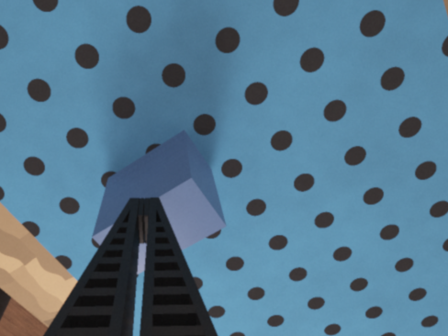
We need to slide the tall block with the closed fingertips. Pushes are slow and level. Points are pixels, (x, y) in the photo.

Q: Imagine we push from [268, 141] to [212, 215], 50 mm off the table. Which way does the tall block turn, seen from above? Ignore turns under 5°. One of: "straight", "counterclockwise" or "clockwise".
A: clockwise
